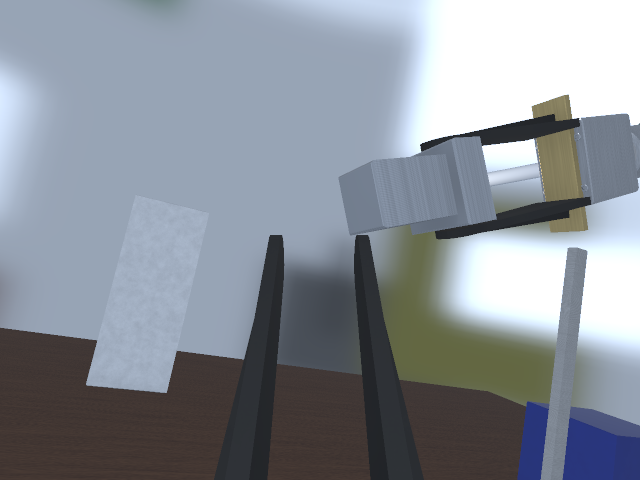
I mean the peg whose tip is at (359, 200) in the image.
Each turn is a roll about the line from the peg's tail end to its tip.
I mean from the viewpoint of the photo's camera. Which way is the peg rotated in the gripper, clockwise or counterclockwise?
counterclockwise

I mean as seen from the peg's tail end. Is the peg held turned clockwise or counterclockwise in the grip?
clockwise
